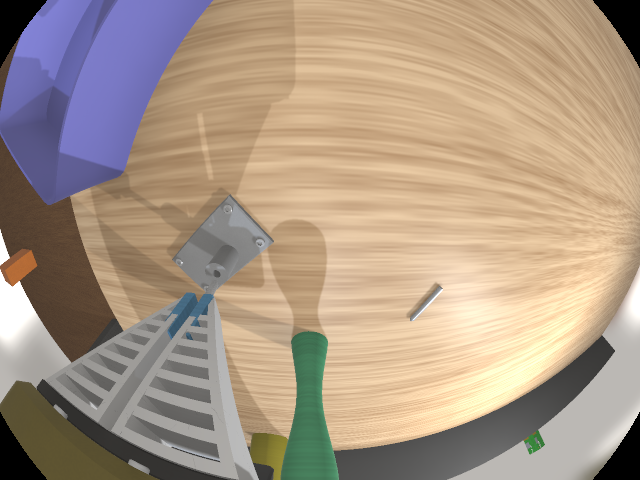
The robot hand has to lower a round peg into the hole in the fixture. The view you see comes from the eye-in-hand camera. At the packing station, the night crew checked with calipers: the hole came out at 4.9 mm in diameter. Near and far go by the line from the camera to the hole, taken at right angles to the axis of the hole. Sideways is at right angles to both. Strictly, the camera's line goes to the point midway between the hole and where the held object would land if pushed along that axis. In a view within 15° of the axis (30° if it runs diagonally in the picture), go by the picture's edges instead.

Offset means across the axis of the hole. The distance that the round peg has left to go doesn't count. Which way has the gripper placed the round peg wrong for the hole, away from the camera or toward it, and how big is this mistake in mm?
Away from the camera, 2.4 mm.
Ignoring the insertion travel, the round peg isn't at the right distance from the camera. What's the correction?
Bring it closer to the camera.
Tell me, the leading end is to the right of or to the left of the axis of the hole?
Right
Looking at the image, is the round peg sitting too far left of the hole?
No
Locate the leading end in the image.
[216, 280]
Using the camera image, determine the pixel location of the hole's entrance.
[216, 273]
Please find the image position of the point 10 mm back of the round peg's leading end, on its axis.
[210, 292]
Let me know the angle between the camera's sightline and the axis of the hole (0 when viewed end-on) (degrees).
41 degrees
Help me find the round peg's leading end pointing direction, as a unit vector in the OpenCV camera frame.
[-0.02, -0.47, 0.88]
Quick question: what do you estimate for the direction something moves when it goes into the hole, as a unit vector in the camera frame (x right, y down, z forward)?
[-0.03, -0.42, 0.90]
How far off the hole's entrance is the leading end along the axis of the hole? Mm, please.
2.0 mm
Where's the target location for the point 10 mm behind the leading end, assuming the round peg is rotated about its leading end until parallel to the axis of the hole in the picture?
[209, 291]
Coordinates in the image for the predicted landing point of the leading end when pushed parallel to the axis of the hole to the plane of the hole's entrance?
[217, 278]
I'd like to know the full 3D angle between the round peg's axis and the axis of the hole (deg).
3 degrees
